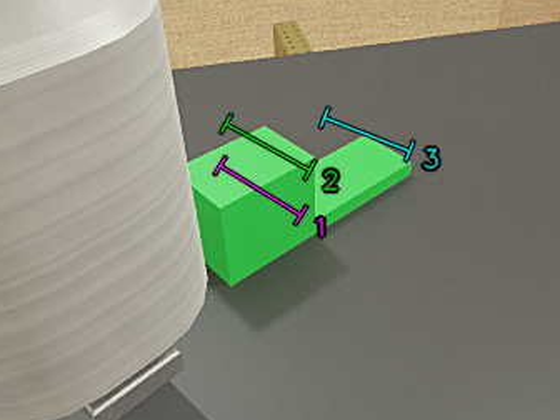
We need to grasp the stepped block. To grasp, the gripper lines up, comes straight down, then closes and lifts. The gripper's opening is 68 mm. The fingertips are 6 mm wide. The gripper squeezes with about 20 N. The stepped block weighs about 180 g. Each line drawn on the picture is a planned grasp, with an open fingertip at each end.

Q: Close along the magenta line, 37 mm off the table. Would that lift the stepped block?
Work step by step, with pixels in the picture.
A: Open fingertips: [220, 165] and [300, 215]
Way in: clear.
The fingers overlap it by 20 mm from their tips.
Width at the pads: 44 mm
Once gripped, the pads press on it head-on.
Weight: about 180 g
Center of mass: [269, 198], 9 mm horizontally from the middle of where it's gripped
The pads can hold that.
Answer: Yes.
